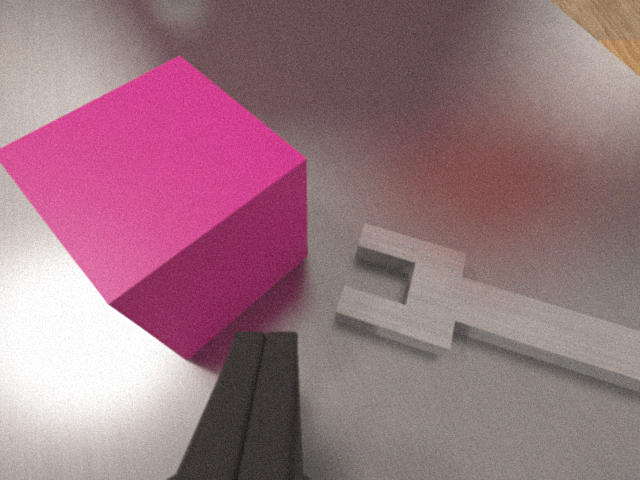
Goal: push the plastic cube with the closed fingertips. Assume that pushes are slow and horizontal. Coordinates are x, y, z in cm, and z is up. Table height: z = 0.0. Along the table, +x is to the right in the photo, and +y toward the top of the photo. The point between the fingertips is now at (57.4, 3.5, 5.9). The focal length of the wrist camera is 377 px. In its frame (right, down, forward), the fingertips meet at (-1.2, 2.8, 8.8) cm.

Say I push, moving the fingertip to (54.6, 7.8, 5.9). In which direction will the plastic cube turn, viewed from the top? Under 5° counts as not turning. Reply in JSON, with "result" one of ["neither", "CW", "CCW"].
{"result": "neither"}

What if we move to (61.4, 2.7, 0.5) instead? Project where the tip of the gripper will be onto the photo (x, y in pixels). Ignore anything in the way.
(397, 414)

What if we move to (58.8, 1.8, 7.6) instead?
(332, 437)
